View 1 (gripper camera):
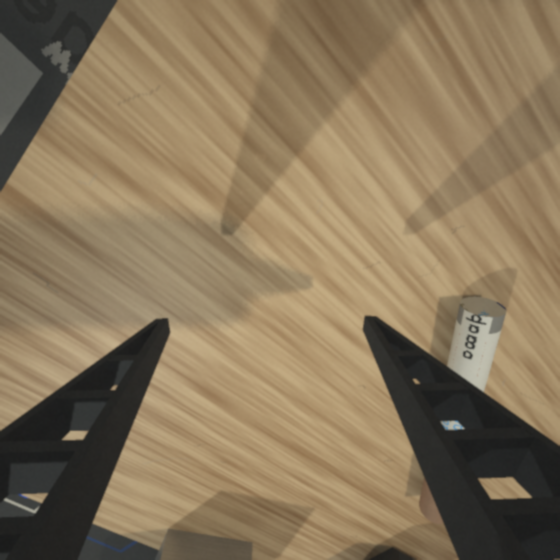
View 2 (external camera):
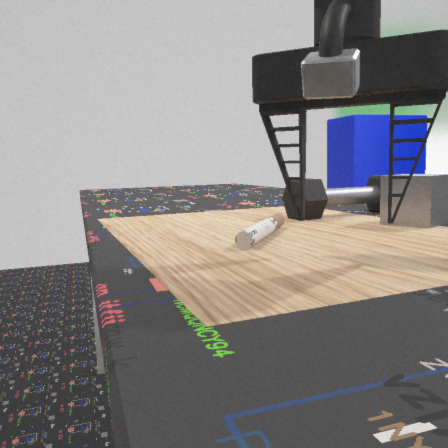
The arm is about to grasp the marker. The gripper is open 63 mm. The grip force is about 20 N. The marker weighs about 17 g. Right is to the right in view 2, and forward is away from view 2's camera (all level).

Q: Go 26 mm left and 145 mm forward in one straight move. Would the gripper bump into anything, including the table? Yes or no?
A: No
